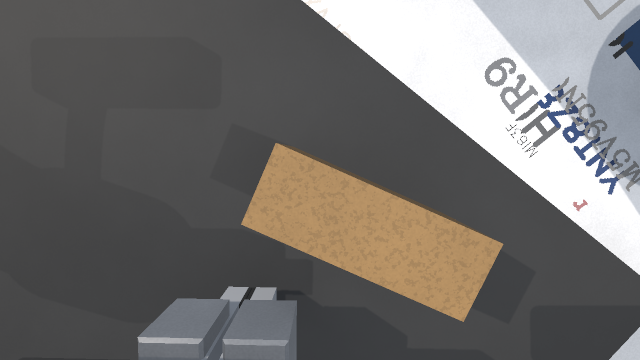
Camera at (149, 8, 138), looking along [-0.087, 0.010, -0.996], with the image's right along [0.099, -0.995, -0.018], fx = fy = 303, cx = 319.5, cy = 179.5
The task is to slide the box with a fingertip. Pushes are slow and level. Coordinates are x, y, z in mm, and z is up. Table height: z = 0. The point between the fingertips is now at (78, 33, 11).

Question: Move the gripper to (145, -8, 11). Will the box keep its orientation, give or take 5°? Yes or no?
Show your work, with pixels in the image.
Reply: The push goes from (252, 310) to (362, 168).
In the image, it goes mostly up.
The center of mass is at (361, 217). Projected to the push's height, it's at (357, 210).
The push's line passes left of the center of mass.
Pushing up, left of the center of mass, turns it clockwise.
Answer: No
